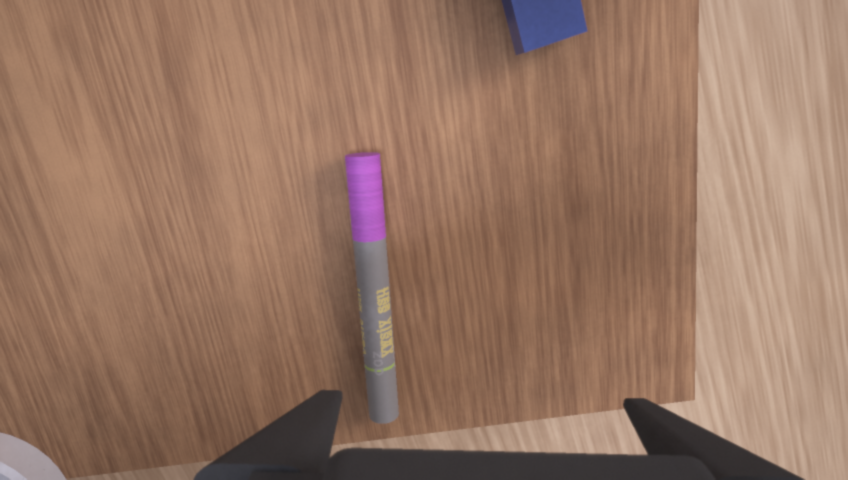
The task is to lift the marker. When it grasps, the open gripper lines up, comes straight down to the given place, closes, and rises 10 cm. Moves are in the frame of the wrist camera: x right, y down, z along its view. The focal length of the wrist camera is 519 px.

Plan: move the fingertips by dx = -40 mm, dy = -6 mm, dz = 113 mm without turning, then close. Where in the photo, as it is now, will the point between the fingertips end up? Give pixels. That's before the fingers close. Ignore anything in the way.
(380, 319)

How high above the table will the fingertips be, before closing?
7 mm

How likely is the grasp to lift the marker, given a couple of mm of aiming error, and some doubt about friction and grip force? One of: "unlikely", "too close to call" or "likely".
likely

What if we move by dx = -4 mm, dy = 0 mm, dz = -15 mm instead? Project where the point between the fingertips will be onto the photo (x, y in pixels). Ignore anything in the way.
(473, 416)

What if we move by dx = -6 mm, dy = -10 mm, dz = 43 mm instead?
(455, 338)

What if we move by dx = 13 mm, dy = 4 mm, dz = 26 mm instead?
(513, 387)

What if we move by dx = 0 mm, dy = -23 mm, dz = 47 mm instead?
(469, 302)

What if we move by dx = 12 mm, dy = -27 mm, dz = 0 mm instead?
(523, 306)

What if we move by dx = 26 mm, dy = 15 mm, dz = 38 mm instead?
(542, 407)
